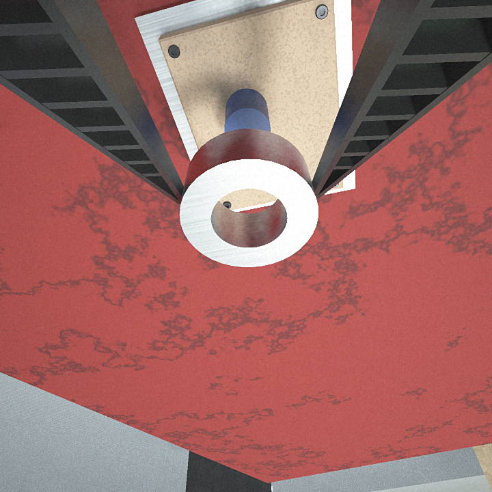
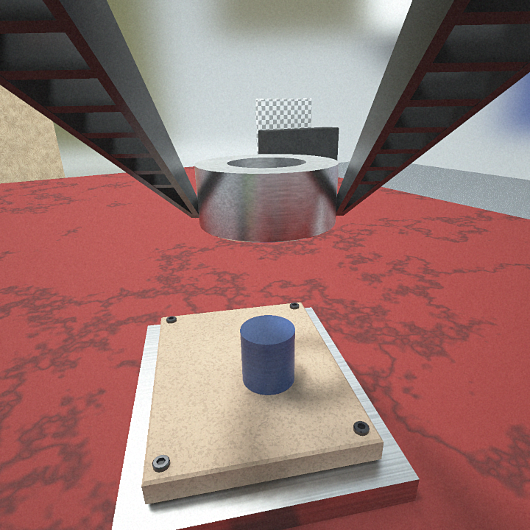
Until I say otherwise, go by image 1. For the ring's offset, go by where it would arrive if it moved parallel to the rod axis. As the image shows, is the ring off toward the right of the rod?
No
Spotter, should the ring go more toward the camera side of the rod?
Yes
